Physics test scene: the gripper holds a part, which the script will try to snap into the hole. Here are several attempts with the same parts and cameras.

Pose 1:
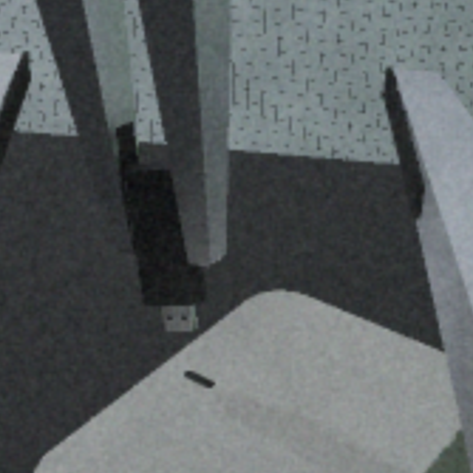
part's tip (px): [180, 328]

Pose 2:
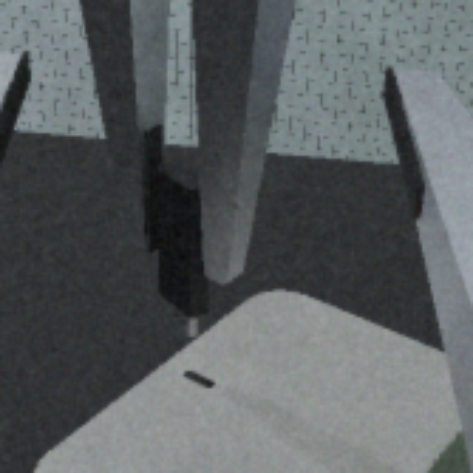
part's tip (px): [184, 329]

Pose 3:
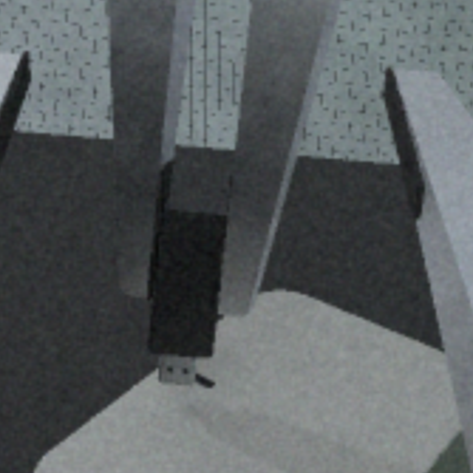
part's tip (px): [175, 382]

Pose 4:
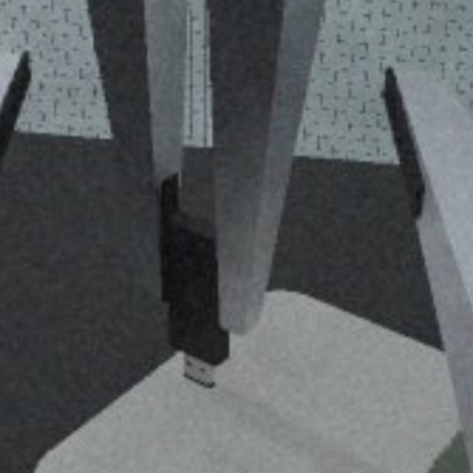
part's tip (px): [199, 376]

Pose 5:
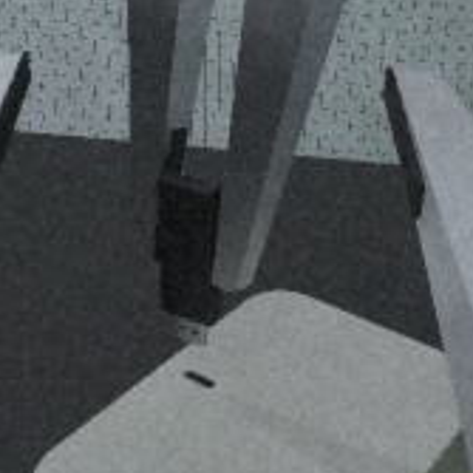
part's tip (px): [192, 340]

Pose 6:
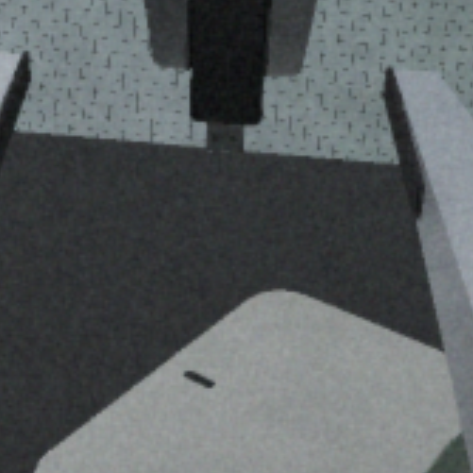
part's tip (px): [224, 150]

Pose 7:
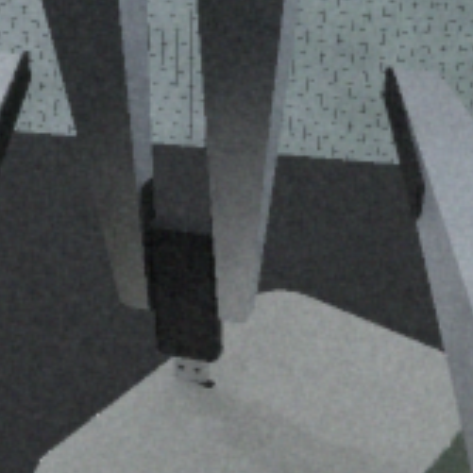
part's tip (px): [191, 377]

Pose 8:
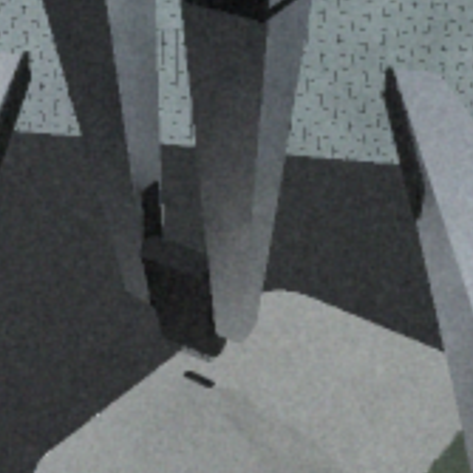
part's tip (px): [199, 353]
